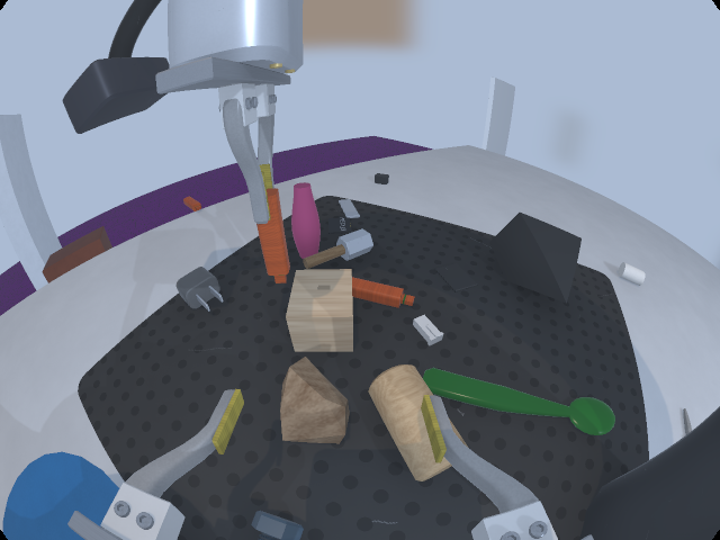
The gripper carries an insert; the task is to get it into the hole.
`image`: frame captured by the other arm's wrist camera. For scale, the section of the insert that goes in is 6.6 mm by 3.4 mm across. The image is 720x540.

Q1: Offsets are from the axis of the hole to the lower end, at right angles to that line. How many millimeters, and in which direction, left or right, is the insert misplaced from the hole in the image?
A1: 25 mm, left
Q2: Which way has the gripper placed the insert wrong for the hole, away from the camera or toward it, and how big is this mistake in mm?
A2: Away from the camera, 7 mm.
